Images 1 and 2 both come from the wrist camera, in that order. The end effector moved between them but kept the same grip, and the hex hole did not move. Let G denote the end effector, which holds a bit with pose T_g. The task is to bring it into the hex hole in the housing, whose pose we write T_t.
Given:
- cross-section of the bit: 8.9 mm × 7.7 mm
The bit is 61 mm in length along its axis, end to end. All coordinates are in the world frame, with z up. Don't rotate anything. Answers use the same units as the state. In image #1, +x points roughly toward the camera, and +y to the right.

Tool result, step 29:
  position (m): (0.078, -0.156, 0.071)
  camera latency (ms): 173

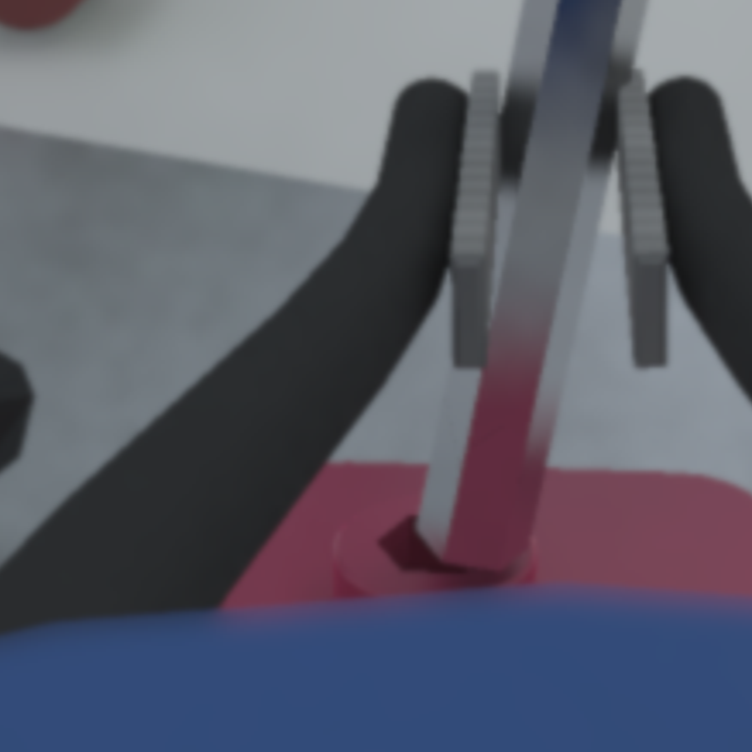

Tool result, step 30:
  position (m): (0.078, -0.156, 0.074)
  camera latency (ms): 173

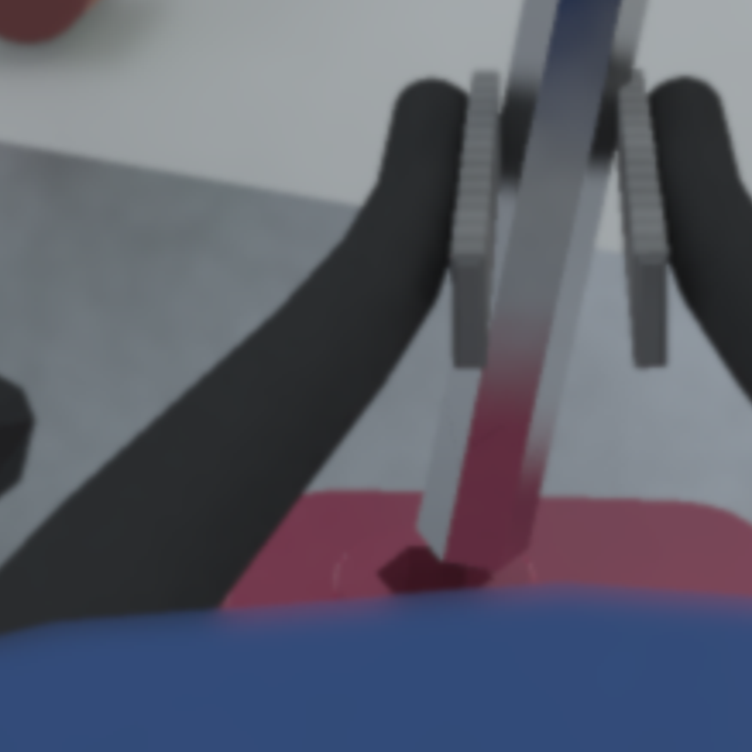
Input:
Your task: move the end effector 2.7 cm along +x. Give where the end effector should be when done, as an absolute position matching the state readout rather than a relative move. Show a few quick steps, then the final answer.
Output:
Now at (0.078, -0.156, 0.074)
Move by (0.027, 0.000, 0.000)
x: 0.078 + 0.027 = 0.105
y: -0.156 + 0.000 = -0.156
z: 0.074 + 0.000 = 0.074
Answer: (0.105, -0.156, 0.074)
